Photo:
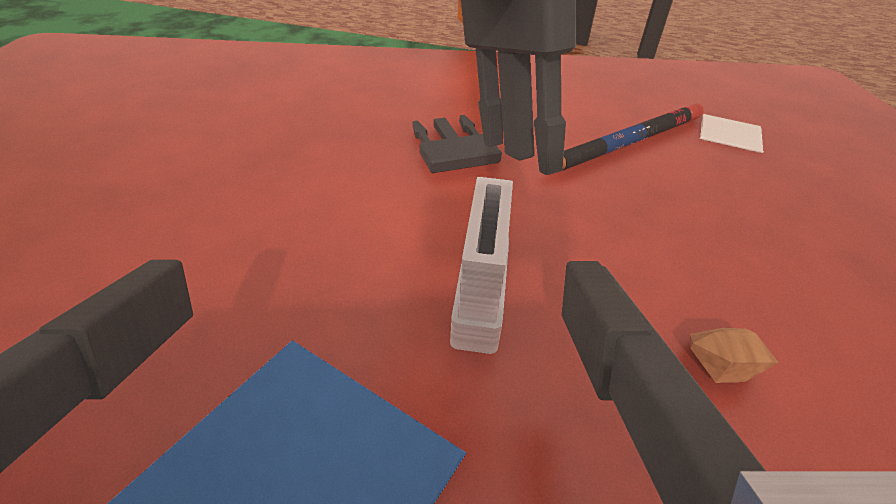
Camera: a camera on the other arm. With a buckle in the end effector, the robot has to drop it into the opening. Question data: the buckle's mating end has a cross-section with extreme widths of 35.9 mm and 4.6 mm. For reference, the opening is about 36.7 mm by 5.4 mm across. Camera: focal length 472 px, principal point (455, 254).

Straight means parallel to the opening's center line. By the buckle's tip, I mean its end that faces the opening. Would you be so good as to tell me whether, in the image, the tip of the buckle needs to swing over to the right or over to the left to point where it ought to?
It needs to swing 11° over to the left.
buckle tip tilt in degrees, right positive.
11
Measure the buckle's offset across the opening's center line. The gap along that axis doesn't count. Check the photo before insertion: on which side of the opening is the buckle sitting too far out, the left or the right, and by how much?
The right, 6.0 mm
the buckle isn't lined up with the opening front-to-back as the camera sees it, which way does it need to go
back, away from the camera
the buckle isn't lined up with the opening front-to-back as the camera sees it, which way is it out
forward, toward the camera
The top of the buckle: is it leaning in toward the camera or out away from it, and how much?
Out away from the camera, 12 degrees
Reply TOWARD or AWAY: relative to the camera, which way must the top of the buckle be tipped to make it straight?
TOWARD
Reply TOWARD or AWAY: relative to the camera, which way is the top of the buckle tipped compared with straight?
AWAY
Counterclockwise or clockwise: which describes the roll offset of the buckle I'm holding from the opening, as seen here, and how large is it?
Counterclockwise, 32°.
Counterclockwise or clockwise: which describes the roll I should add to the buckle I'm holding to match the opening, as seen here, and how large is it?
Clockwise, 32°.
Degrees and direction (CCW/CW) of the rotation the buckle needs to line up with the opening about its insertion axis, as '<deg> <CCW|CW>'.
32 CW
